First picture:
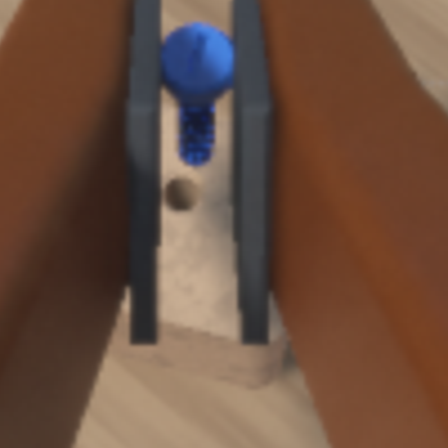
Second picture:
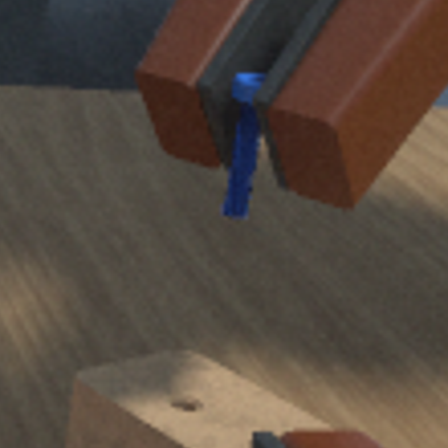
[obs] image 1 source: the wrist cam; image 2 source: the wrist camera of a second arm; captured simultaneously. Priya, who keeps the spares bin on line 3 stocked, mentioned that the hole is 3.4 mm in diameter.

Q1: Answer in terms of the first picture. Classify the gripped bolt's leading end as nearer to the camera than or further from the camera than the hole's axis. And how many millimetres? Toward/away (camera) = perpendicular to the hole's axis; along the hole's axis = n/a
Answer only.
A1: nearer, 6.1 mm
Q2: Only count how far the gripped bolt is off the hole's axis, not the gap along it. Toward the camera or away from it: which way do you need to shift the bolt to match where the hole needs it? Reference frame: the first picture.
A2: Away
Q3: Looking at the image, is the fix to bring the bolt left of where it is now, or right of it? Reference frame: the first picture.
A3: The fix is to bring it left.
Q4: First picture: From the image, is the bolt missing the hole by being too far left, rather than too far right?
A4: No
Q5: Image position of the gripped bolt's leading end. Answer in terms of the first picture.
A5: (195, 150)
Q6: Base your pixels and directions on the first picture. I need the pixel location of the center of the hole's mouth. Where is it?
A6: (181, 191)
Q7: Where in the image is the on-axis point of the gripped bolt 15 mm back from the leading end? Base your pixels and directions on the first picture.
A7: (196, 65)
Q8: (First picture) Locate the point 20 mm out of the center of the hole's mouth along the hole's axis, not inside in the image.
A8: (182, 96)
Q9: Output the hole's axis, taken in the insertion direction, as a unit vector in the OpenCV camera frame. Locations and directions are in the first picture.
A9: [0.00, 0.55, 0.84]
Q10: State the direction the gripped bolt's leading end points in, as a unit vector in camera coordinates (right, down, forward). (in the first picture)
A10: [0.00, 0.55, 0.84]
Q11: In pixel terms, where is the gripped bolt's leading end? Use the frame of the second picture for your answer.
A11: (234, 214)
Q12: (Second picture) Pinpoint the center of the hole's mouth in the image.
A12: (183, 402)
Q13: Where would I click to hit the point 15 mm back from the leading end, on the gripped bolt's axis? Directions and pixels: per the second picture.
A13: (257, 91)
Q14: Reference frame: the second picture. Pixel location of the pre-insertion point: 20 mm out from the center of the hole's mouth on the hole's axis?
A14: (212, 248)
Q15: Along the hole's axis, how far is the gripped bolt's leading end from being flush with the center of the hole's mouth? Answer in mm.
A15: 22.5 mm
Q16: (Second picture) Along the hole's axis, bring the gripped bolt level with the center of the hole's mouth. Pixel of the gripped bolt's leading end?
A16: (201, 385)
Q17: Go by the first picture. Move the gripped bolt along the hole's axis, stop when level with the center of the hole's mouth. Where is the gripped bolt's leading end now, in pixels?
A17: (193, 254)
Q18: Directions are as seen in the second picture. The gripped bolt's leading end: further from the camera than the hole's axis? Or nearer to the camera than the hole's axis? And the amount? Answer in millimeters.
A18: further, 5.9 mm
